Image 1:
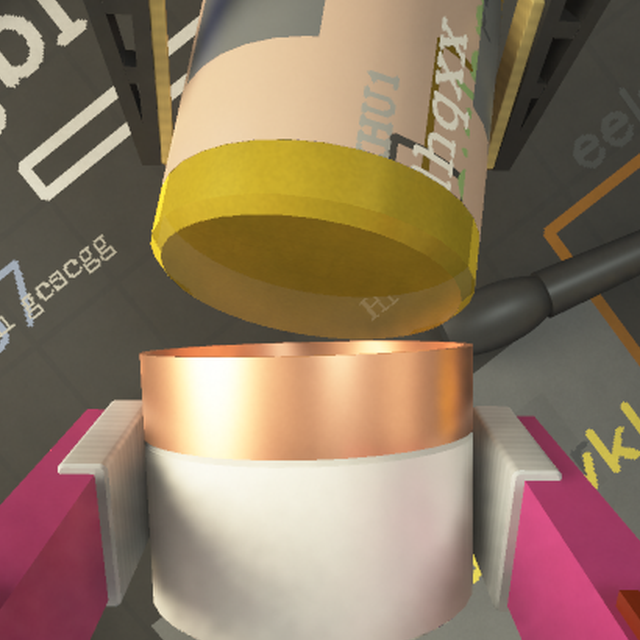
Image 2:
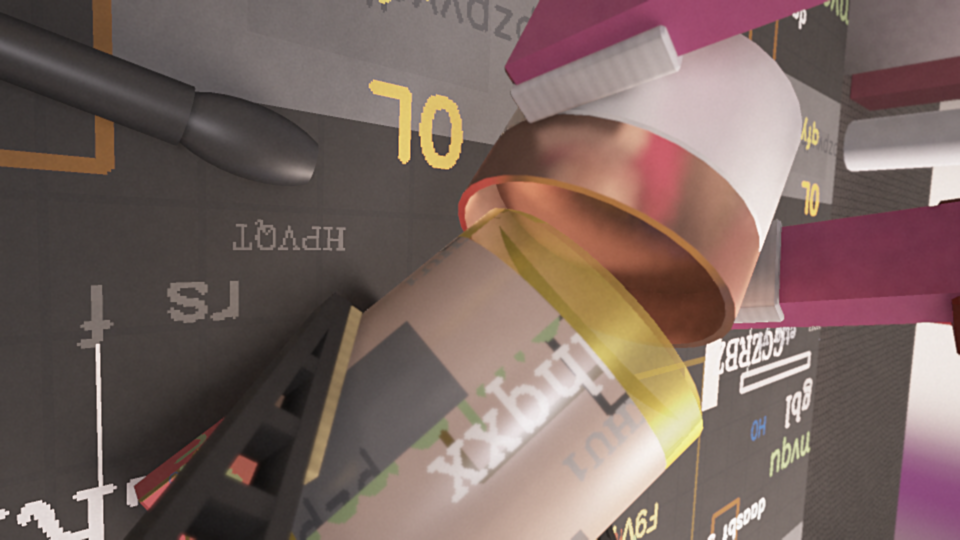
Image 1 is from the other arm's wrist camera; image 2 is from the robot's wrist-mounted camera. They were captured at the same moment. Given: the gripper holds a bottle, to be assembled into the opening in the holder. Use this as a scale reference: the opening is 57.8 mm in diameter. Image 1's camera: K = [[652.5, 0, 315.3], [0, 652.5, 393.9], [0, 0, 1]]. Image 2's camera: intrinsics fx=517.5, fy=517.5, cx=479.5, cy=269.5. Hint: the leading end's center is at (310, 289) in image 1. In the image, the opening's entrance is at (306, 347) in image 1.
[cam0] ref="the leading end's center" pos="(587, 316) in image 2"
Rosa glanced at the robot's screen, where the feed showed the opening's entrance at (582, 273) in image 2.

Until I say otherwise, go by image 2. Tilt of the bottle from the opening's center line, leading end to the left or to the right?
Right
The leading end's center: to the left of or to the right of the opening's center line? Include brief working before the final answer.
Leading end at (587, 316), opening at (582, 273)
Gap along the axis ≈ 10.5 mm
Pushed straight in, it lands at (608, 273)
Its miss has a component of 23.3 px to the right
Scale that way ≈ 4.89 px/mm
Offset = 23.3 / 4.89 = 4.8 mm
So: Right
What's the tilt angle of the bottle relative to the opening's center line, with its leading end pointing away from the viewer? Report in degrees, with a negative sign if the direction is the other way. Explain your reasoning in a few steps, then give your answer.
If it were straight, the bottle would be seen about 69° from end-on
It's seen about 75° from end-on
Its back end leans 75 - 69 = 6° away from the viewer, so its leading end points toward the viewer
So: -6
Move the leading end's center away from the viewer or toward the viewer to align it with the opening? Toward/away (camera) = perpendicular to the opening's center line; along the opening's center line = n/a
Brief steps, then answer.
Image 2: leading end at (587, 316), opening at (582, 273)
Image 1: leading end at (310, 289), opening at (306, 347)
Let g be the gap along the axis, d the offset away from image 2's camera, and s the offset to the right in image 2
s ≈ 4.8 mm
In image 2 it looks 7.3 mm out along the axis: 0.91 g + 0.42 d - 0.01 s = 7.3
In image 1 it looks 0.9 mm across the axis (right is positive): -0.76 d - 0.65 s = 0.9
Solving: g = 10.5 mm, d = -5.3 mm
So: Away
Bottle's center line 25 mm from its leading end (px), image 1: (329, 164)
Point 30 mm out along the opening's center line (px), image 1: (302, 184)
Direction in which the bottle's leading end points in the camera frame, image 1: [-0.15, 0.96, -0.22]
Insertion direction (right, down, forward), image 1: [0.03, 0.99, 0.11]
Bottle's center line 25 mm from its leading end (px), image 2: (492, 402)
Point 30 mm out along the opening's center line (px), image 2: (520, 398)
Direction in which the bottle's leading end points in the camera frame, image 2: [0.76, -0.63, 0.17]
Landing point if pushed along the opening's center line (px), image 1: (311, 348)
